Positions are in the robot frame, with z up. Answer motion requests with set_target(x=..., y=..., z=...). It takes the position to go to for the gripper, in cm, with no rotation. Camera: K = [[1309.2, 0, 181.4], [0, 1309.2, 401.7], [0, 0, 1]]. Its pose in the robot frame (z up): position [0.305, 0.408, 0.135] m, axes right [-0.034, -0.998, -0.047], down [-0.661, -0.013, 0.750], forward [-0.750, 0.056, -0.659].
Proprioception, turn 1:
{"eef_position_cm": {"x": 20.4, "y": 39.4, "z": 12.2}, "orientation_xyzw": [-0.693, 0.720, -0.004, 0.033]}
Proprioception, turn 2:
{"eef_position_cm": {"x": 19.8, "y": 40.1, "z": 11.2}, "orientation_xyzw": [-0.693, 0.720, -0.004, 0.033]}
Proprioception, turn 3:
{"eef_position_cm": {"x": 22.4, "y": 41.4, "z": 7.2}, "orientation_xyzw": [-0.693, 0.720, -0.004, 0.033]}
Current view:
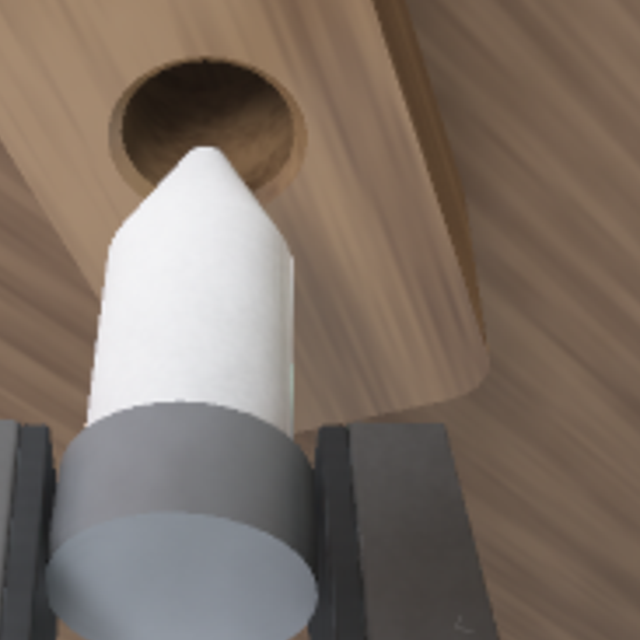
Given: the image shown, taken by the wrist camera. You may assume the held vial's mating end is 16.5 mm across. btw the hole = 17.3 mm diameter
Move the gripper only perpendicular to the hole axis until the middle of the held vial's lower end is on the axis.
set_target(x=22.4, y=41.4, z=7.2)
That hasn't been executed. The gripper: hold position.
set_target(x=22.4, y=41.4, z=7.2)
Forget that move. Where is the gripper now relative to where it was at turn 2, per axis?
{"x": 2.6, "y": 1.3, "z": -4.0}
